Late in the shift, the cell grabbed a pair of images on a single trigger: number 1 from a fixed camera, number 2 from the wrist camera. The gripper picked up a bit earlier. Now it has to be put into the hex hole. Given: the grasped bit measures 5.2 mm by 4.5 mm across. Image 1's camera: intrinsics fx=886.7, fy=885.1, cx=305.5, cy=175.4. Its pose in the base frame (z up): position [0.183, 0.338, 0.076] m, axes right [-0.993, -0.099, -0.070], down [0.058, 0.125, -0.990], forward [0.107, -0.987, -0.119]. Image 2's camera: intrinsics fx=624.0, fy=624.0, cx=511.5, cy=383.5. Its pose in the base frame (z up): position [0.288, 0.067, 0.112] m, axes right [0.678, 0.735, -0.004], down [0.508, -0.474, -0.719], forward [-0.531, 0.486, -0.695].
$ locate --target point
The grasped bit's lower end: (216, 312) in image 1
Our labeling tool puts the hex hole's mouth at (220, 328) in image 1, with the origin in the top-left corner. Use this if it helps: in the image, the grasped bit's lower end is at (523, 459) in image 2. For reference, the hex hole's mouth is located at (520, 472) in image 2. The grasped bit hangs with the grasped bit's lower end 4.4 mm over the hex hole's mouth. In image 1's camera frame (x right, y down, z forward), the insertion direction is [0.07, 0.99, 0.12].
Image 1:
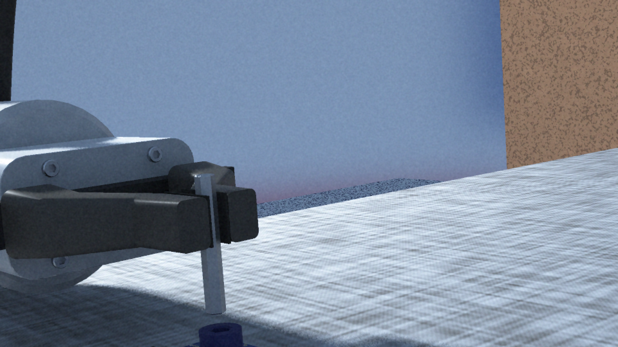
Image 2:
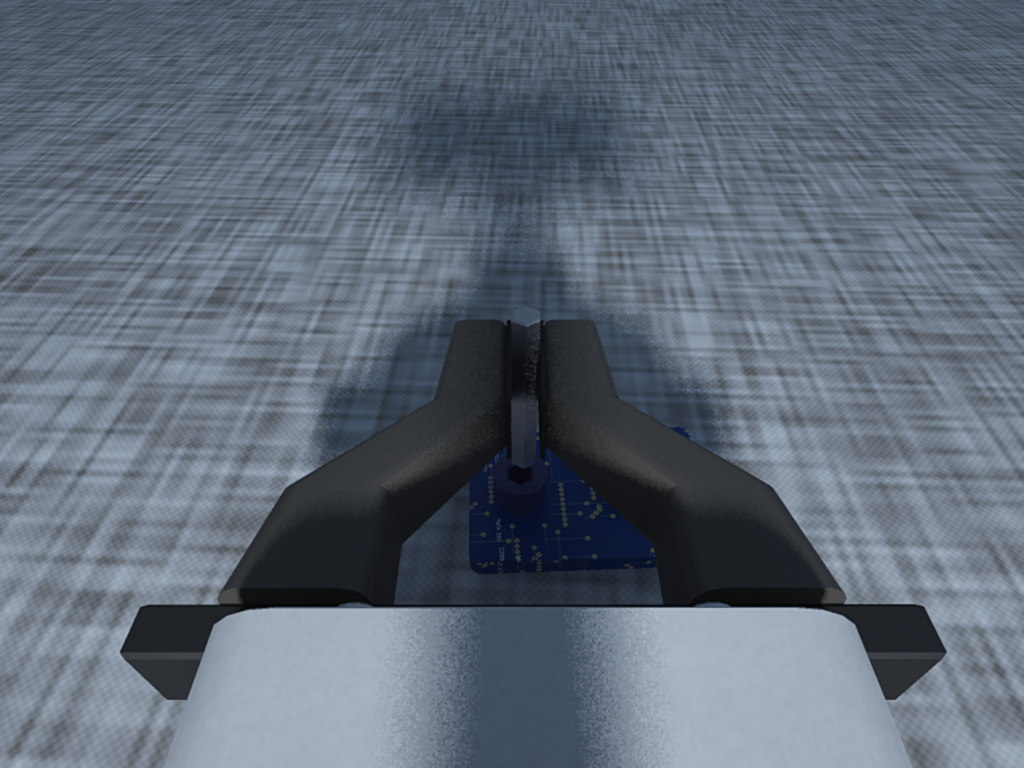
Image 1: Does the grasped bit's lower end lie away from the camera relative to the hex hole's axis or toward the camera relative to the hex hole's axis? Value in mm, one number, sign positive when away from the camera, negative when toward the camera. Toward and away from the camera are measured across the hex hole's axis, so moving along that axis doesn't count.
-0.2
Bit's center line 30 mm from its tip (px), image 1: (206, 196)
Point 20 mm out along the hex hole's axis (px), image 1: (213, 252)
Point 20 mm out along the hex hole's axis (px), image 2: (520, 403)
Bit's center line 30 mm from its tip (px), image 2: (525, 342)
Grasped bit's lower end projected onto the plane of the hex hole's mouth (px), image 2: (523, 473)
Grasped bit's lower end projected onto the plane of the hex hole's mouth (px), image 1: (217, 329)

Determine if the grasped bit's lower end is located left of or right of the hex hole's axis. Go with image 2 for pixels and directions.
Right

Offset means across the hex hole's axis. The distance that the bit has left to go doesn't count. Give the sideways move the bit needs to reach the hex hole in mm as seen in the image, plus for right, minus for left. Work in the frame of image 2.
-0.7 mm

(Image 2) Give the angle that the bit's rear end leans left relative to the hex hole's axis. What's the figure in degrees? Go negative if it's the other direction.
0
